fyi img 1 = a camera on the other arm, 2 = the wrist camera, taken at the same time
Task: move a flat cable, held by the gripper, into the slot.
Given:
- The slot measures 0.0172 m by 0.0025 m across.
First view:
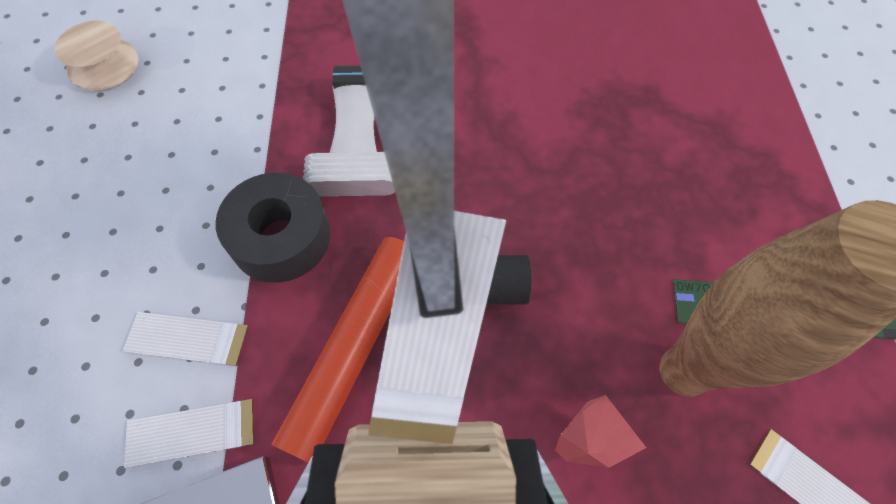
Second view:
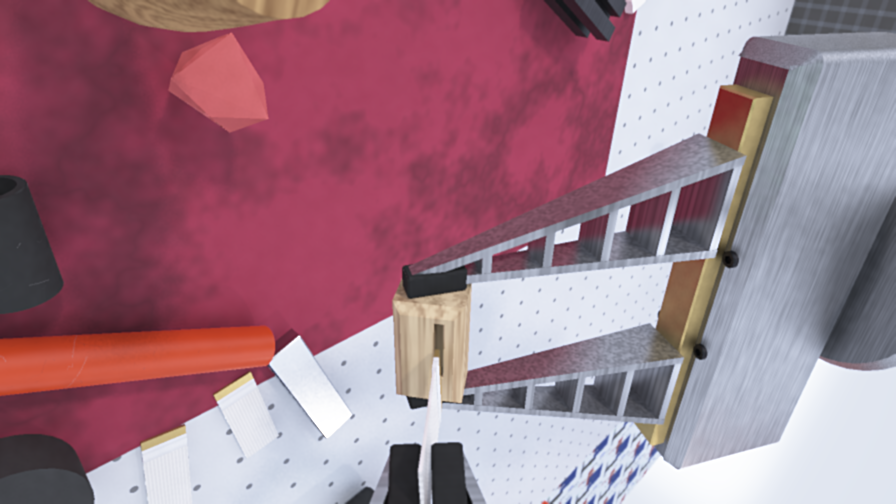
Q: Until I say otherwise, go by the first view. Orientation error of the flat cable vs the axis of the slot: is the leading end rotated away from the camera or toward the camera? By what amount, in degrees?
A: Away, 6°

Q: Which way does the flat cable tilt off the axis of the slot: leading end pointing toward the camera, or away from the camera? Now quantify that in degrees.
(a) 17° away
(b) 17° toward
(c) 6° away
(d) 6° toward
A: c

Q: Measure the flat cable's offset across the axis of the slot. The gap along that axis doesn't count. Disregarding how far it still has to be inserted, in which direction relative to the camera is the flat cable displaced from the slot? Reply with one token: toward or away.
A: toward

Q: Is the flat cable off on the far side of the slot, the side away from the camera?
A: No

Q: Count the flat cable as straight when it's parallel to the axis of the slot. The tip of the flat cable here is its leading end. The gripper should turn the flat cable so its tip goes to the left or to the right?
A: So the tip goes to the right.

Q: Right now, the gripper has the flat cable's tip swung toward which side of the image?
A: Left

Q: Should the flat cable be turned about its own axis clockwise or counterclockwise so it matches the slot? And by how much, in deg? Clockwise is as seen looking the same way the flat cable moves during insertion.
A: Clockwise, 5°

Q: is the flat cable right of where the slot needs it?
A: no

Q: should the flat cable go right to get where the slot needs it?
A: yes

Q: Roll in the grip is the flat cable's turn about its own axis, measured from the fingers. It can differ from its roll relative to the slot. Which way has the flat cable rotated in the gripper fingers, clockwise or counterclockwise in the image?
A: Counterclockwise

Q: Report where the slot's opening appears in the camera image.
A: (443, 448)

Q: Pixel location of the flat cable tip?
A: (410, 438)

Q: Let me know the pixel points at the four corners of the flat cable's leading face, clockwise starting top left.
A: (368, 431), (451, 440), (452, 444), (368, 435)

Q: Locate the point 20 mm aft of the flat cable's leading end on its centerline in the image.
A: (431, 341)

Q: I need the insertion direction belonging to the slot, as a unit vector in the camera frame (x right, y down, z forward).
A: [0.00, 0.98, 0.19]

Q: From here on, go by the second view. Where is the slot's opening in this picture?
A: (438, 351)

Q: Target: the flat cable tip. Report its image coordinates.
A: (438, 377)

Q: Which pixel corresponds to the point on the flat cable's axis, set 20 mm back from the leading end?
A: (432, 425)

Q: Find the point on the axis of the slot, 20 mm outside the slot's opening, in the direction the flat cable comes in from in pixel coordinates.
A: (422, 410)

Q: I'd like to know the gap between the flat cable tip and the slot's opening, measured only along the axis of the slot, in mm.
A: 2.7 mm

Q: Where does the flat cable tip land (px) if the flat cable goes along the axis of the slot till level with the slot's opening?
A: (440, 370)

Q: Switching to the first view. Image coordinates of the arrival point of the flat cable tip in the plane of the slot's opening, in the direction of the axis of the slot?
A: (411, 451)

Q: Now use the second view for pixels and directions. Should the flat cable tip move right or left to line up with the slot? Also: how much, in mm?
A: Left, 1.7 mm

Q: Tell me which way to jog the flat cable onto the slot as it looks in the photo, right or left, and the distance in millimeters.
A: Left, 1.7 millimeters

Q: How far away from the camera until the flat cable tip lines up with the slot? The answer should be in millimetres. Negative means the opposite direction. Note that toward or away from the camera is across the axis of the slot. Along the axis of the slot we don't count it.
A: -5.8
